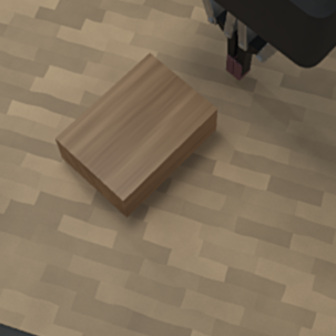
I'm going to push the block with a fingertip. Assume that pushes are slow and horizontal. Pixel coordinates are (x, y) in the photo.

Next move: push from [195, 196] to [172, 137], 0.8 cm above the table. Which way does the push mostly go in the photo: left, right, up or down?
up

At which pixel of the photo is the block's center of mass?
[138, 133]

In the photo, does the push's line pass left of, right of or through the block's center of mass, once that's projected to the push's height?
Right of it

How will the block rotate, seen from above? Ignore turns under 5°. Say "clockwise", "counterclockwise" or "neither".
counterclockwise
